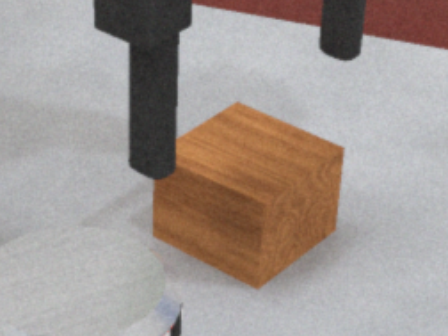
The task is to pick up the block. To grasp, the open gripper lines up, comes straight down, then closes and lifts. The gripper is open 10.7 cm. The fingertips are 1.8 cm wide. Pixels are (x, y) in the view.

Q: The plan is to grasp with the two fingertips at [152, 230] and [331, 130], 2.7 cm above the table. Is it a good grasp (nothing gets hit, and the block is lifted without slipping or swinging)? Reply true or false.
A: true
